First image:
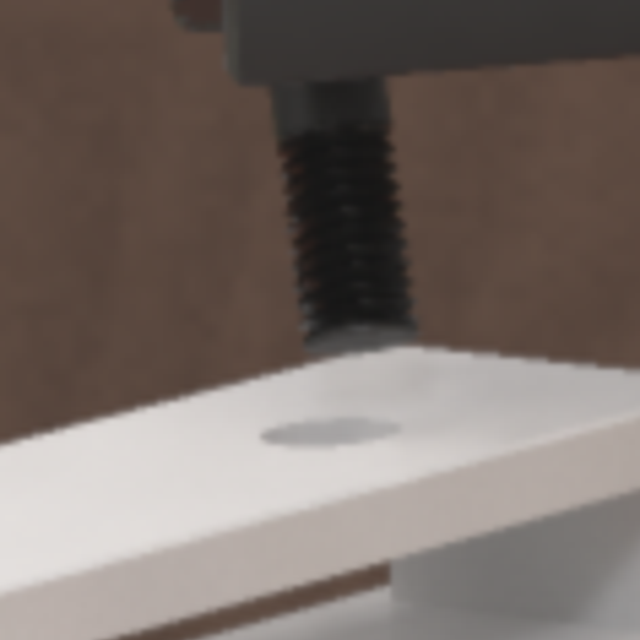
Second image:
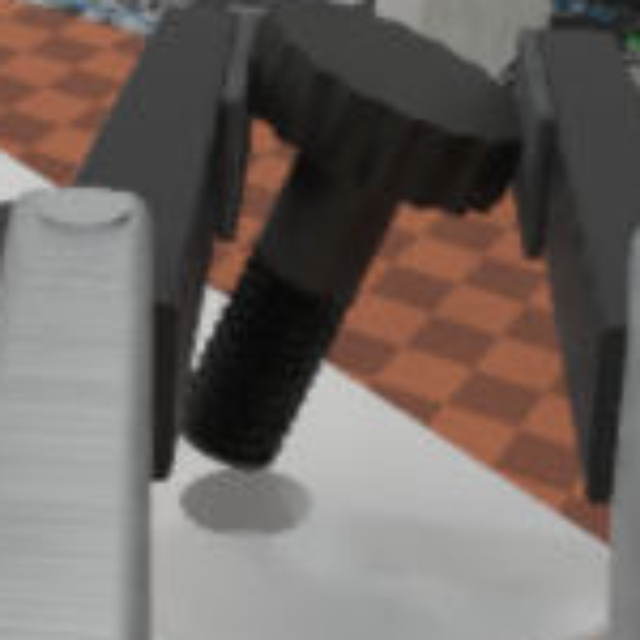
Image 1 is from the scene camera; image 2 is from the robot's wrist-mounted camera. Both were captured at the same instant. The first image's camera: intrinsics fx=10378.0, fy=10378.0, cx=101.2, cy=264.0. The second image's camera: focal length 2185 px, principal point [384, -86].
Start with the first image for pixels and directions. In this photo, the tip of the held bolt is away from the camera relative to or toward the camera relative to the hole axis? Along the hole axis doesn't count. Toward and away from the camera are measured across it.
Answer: Toward

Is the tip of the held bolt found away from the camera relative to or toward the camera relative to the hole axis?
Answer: Toward

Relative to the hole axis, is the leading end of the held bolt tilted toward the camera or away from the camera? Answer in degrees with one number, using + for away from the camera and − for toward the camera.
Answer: -21.0

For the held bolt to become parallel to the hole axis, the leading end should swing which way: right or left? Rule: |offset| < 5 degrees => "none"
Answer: none

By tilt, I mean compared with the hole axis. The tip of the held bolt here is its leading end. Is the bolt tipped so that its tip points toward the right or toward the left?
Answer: Its tip points toward the right.
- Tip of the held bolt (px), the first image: [361, 344]
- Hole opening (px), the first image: [330, 432]
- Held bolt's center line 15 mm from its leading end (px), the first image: [332, 120]
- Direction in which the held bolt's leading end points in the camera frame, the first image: [0.12, 0.97, -0.19]
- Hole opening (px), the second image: [246, 501]
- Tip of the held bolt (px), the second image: [223, 437]
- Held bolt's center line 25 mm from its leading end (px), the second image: [376, 121]
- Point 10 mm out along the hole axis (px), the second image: [252, 370]
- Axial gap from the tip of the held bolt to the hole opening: 6.0 mm
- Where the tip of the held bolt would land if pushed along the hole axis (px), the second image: [219, 516]
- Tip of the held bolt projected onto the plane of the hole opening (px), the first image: [367, 434]
